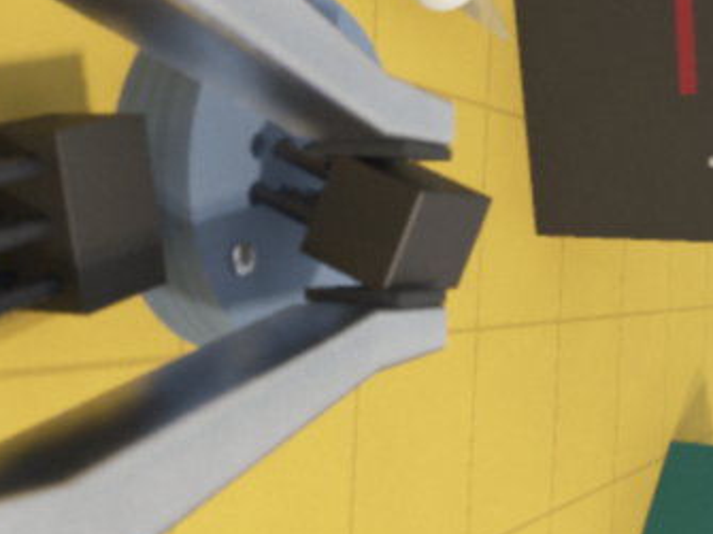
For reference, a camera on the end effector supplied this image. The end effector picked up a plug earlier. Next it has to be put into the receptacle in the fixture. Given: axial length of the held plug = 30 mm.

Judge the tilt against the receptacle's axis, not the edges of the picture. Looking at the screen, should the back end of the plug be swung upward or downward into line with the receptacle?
upward
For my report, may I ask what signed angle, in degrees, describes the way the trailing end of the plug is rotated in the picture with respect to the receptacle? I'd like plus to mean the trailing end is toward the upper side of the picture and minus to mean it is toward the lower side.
-21.4°
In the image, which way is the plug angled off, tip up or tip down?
Tip up
